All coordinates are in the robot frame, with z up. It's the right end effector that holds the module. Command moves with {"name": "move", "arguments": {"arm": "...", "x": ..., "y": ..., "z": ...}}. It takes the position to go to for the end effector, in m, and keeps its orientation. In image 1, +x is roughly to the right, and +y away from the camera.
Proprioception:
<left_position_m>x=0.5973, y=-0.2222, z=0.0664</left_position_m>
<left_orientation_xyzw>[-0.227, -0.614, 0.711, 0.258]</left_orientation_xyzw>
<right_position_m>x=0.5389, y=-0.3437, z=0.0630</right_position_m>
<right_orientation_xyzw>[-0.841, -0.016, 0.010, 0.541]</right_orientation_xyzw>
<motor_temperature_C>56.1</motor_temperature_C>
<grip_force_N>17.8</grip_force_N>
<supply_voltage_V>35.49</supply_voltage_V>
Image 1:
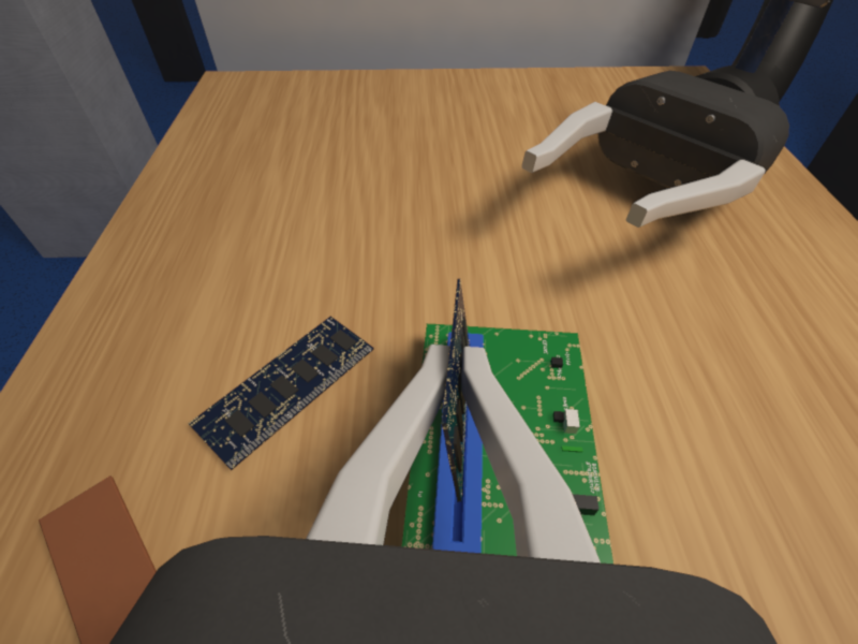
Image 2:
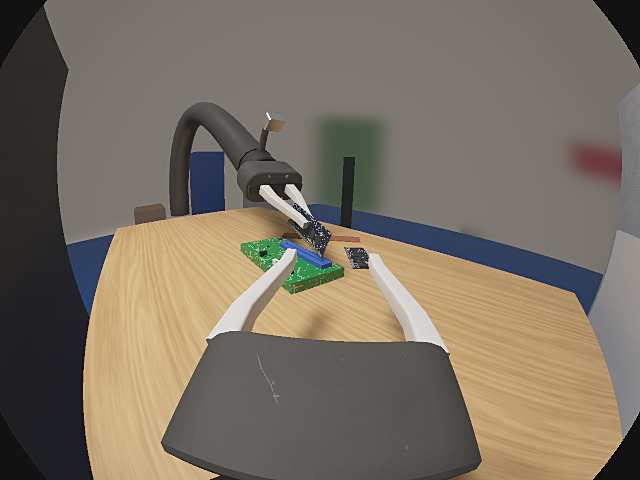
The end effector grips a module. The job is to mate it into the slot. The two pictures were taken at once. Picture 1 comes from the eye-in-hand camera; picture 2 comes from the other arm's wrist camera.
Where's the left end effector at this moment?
x=0.5973, y=-0.2222, z=0.0664
